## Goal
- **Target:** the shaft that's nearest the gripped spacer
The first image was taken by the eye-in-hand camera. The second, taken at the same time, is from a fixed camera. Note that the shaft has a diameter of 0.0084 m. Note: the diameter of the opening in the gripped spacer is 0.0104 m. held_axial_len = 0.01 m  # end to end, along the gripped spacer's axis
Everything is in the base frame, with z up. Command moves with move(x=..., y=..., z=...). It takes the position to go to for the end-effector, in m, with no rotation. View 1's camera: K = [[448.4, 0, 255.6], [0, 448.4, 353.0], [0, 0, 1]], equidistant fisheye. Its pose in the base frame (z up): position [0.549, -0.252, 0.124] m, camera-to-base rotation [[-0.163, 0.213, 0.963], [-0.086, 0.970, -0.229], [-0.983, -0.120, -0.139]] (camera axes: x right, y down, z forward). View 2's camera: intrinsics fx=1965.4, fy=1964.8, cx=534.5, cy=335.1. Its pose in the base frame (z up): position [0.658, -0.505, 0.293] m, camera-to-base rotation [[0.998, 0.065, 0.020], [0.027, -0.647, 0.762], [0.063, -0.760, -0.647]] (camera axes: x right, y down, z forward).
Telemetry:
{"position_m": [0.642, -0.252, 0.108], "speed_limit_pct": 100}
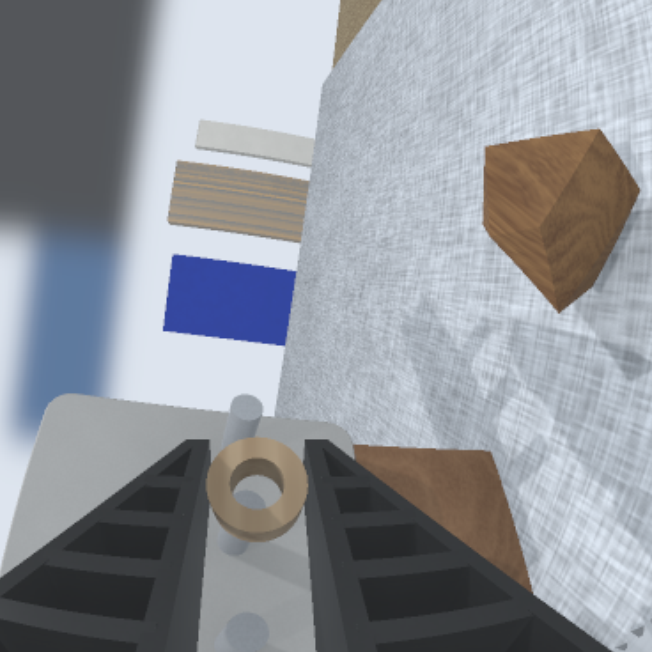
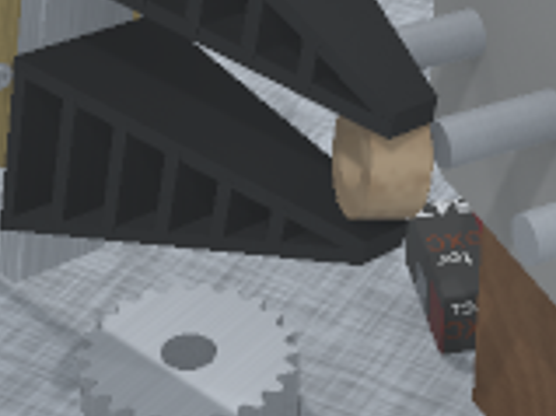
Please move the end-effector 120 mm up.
move(x=0.642, y=-0.252, z=0.228)
